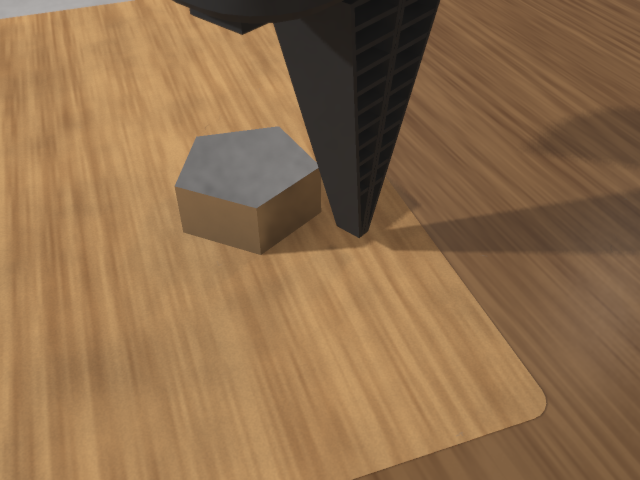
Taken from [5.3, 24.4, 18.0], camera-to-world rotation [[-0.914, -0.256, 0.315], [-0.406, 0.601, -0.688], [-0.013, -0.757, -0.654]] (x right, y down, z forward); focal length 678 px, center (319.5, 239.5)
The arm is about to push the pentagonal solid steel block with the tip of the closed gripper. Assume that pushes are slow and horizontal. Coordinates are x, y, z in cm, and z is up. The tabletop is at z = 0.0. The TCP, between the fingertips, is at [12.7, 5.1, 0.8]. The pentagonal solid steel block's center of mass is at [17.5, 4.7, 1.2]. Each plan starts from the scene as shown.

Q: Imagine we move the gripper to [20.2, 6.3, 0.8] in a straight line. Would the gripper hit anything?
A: Yes

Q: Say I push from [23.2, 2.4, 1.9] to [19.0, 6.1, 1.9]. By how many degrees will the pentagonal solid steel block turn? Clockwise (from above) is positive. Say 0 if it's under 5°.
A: -18

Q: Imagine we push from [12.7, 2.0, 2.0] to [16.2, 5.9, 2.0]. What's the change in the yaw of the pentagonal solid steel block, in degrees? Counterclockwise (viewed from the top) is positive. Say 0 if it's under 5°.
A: -34

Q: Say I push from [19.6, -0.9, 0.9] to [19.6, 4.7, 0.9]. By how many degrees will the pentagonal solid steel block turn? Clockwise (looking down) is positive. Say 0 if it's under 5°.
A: -34

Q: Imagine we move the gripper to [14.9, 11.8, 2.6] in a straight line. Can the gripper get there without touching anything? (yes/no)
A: yes

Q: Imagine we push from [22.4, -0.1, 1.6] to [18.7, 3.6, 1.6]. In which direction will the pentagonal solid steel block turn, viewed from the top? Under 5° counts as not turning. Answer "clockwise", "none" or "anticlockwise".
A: none
